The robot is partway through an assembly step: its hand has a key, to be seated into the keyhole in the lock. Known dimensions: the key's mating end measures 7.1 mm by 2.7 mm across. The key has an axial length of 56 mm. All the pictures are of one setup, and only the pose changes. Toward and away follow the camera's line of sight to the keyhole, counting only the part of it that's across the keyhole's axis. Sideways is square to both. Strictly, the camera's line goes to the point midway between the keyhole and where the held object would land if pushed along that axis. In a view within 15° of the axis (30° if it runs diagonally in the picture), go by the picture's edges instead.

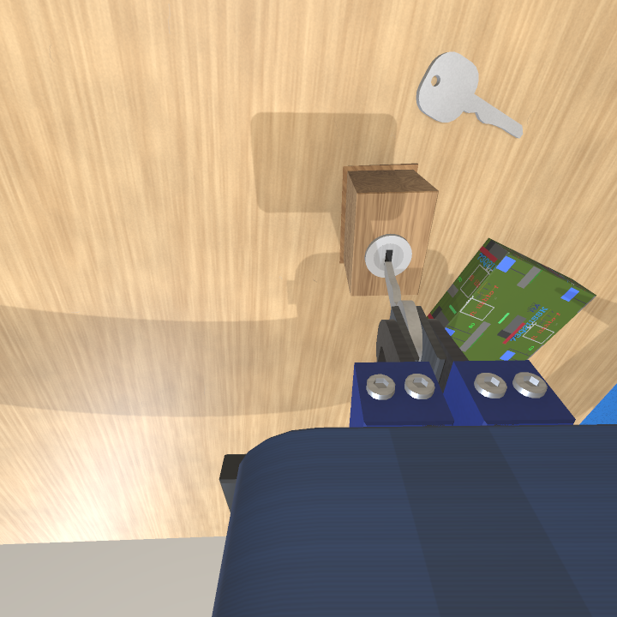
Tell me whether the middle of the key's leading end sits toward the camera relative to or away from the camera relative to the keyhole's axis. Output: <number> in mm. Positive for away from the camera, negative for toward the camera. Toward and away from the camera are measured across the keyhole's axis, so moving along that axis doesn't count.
-1.1

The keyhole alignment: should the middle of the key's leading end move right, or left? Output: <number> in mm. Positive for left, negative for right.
-1.3

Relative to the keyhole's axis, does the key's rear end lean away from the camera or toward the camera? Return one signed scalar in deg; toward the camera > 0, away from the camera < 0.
-4

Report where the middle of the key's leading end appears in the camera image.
(387, 263)

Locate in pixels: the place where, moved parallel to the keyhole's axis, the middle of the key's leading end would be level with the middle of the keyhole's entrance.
(384, 256)

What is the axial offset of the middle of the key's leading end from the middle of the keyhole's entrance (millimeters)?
6.9 mm

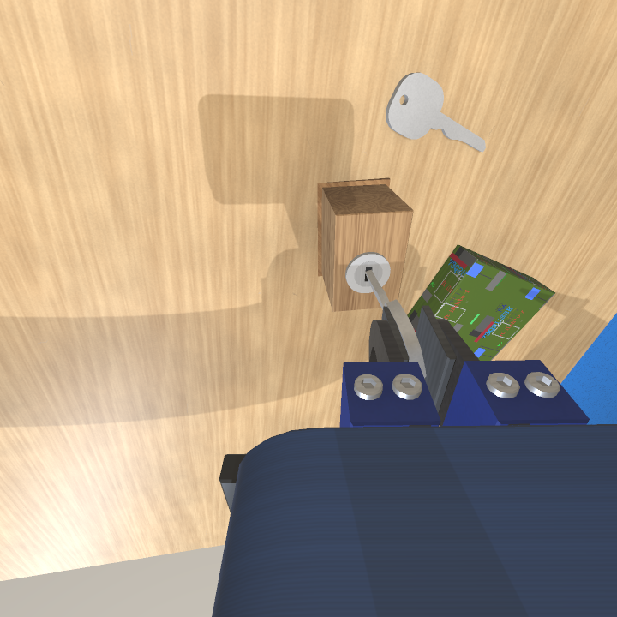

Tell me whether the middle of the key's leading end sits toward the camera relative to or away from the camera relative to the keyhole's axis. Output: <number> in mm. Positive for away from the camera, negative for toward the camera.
-4.3

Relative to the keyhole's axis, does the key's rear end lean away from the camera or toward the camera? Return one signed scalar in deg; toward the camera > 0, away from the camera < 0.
+1

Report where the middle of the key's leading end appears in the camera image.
(368, 272)

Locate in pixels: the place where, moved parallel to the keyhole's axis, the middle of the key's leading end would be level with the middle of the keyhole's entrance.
(365, 266)

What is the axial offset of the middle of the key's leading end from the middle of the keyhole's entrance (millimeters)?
5.5 mm

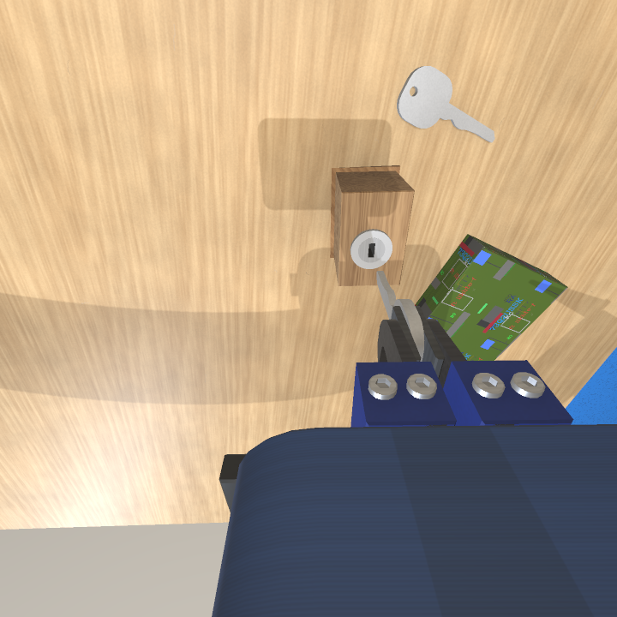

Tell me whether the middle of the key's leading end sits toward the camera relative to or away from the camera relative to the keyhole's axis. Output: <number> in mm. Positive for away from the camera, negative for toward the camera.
0.0

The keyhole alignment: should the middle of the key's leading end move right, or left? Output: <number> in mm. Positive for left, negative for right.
0.0

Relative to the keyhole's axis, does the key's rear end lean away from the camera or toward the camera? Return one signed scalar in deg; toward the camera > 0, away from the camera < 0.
0

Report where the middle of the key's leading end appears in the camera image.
(379, 272)

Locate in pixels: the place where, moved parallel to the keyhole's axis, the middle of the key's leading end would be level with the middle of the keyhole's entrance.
(371, 250)

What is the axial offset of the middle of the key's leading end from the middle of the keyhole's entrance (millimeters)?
22.8 mm

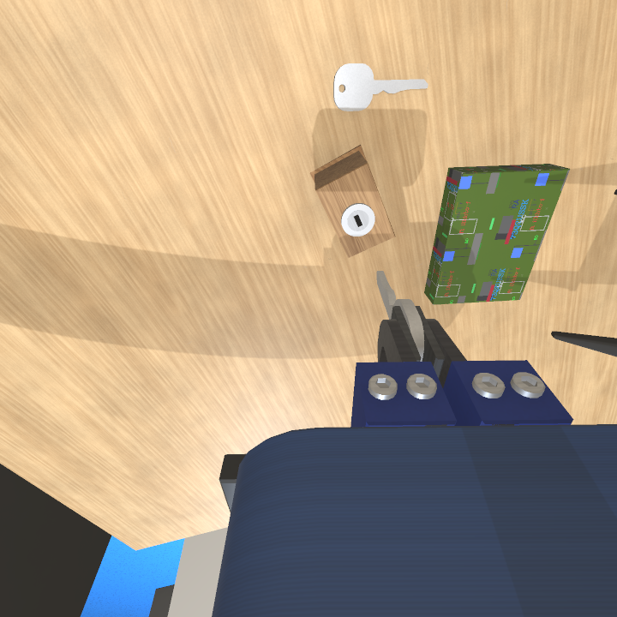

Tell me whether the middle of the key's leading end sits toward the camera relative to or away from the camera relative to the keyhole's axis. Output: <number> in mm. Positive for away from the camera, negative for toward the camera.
-1.1

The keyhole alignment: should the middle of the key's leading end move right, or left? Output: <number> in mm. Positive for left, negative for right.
+1.3

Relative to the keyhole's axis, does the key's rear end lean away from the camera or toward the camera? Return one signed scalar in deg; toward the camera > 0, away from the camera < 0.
0

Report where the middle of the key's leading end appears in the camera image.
(379, 272)

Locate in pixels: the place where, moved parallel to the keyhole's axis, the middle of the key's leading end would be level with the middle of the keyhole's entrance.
(359, 218)

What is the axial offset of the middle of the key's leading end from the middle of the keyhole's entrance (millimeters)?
68.8 mm

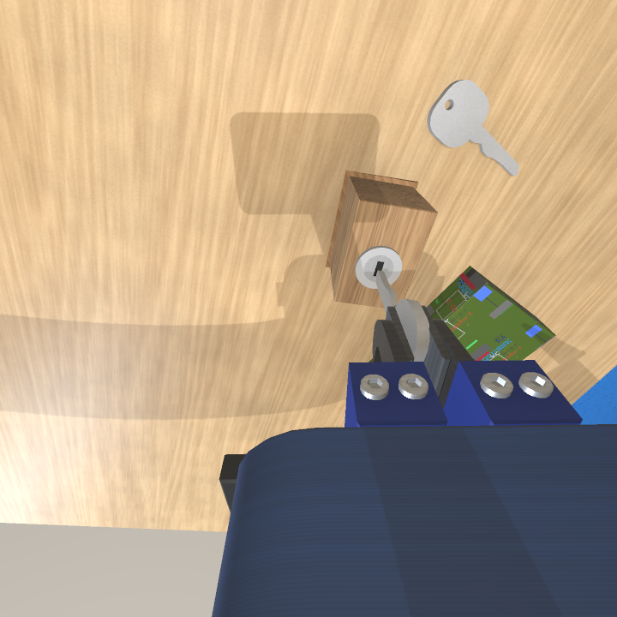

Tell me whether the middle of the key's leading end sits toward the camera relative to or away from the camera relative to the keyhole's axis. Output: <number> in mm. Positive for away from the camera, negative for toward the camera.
+0.1

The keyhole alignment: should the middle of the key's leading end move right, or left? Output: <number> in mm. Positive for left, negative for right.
0.0

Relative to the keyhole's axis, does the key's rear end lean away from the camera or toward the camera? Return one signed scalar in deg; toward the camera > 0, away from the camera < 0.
0

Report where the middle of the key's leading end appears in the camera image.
(380, 272)

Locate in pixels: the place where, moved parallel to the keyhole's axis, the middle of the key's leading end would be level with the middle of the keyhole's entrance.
(378, 269)

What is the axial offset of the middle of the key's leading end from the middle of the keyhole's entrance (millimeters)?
3.3 mm

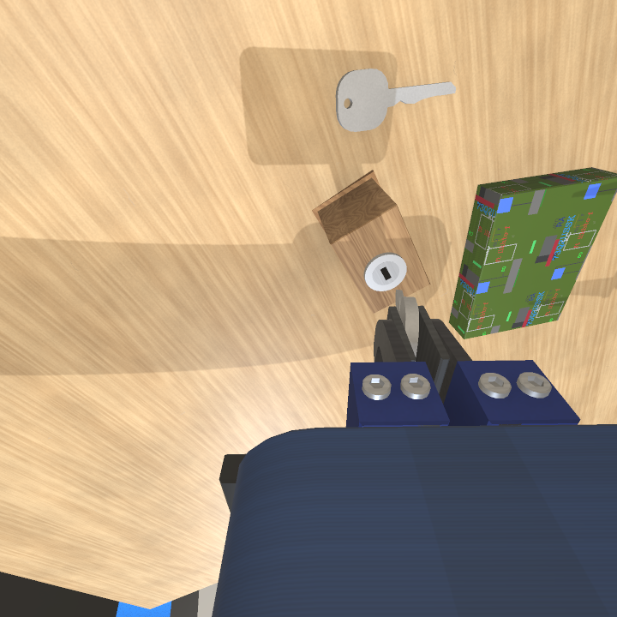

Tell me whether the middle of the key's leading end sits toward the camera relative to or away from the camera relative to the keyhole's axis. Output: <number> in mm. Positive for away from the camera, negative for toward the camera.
+1.3

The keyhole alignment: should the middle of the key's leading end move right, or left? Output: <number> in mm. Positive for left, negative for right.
+0.7

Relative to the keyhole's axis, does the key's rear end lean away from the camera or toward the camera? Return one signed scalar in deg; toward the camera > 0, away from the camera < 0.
+23

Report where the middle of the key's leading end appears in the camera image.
(398, 292)

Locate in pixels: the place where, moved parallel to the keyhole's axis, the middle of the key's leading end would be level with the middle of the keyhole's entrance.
(388, 274)

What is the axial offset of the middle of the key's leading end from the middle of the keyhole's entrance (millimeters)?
14.8 mm

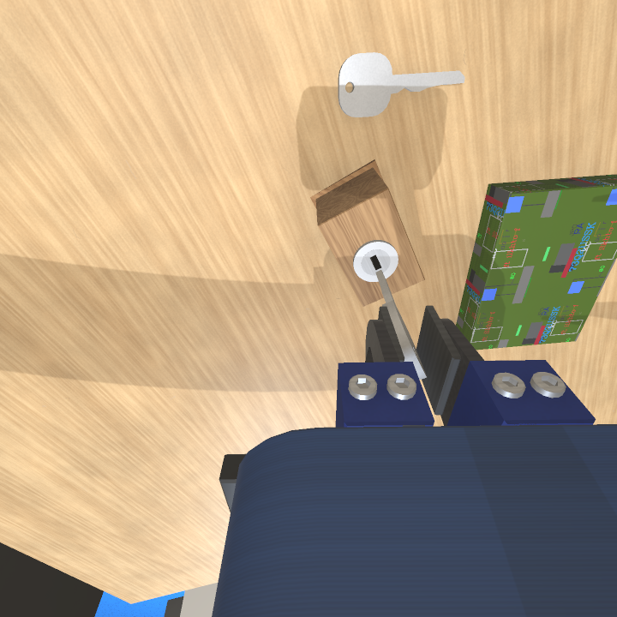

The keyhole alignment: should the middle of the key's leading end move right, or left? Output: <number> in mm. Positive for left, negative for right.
-0.1

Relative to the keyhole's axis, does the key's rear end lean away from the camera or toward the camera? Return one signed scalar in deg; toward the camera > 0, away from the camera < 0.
0

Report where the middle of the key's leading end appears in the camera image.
(379, 272)

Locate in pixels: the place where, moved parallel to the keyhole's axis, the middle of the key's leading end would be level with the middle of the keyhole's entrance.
(375, 262)

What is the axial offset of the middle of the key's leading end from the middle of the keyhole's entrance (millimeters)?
9.7 mm

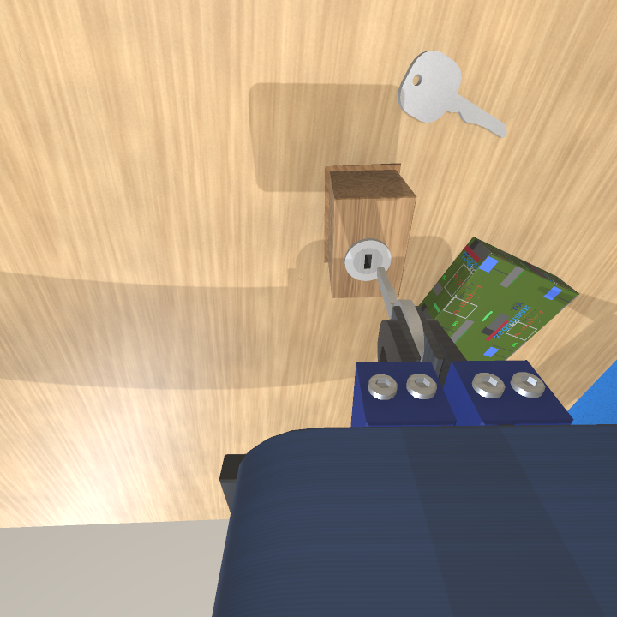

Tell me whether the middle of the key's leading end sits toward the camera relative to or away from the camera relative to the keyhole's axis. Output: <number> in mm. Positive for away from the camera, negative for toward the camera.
+1.7

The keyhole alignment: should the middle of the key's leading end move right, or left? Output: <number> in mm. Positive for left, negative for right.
+4.0

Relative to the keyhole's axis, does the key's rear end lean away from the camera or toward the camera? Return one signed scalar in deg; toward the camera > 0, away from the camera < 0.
0

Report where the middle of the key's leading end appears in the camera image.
(380, 268)

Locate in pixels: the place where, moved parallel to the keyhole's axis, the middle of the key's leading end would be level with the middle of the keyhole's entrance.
(377, 261)

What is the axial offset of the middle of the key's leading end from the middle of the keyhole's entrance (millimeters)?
6.2 mm
